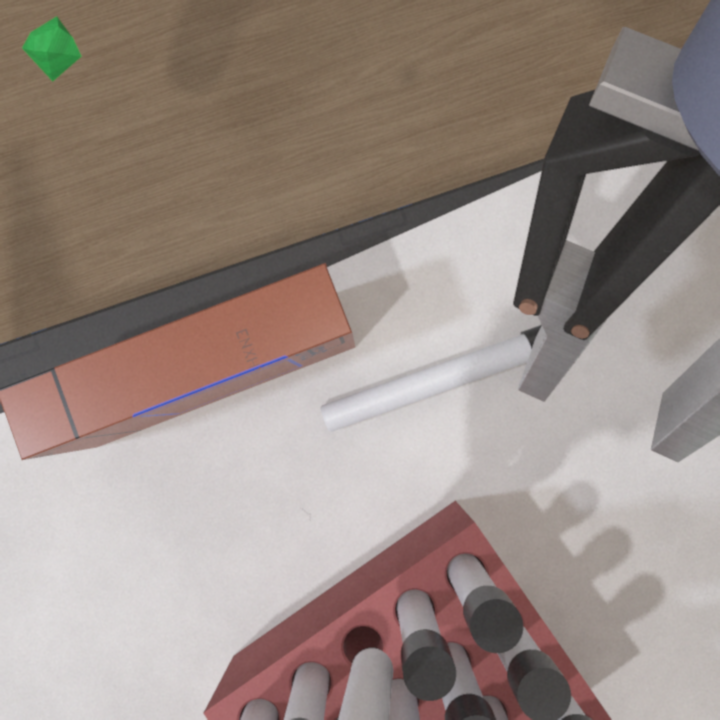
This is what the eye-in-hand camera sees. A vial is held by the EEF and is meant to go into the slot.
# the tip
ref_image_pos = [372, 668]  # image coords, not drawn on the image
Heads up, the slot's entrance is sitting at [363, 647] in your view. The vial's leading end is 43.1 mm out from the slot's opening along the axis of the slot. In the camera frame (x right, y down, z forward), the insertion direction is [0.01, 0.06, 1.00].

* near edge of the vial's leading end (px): [372, 649]
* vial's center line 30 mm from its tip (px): [365, 711]
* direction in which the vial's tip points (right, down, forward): [0.08, 0.06, 1.00]
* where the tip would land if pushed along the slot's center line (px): [371, 623]
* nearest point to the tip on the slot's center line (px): [362, 696]
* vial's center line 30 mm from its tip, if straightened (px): [373, 711]

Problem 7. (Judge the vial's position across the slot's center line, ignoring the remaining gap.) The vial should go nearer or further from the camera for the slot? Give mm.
Further, 8.2 mm.

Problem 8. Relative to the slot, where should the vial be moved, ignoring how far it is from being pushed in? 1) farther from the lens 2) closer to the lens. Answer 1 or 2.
1

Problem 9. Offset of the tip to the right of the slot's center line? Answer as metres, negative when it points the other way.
+0.0030

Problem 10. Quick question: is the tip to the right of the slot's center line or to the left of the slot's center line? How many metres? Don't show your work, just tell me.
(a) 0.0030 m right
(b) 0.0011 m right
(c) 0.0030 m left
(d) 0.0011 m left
a

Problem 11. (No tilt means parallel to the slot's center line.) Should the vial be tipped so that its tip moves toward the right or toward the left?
Its tip should move toward the left.
